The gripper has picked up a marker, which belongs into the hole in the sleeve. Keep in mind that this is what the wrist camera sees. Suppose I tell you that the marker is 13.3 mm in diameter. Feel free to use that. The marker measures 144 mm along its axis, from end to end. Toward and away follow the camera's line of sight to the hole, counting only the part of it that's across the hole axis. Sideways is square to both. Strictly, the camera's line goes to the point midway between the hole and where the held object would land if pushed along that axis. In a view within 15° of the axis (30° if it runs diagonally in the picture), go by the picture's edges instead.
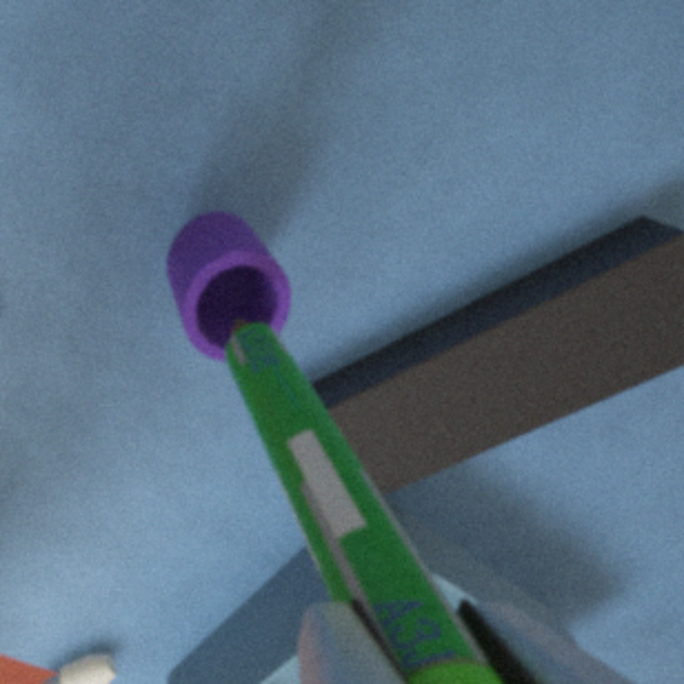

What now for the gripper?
It's lined up and straight, so guide it straight in.
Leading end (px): (236, 320)
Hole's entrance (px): (236, 309)
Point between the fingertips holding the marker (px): (400, 624)
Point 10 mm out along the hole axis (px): (243, 322)
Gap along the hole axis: 2 mm
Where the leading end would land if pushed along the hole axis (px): (235, 318)
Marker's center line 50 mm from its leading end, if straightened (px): (278, 404)
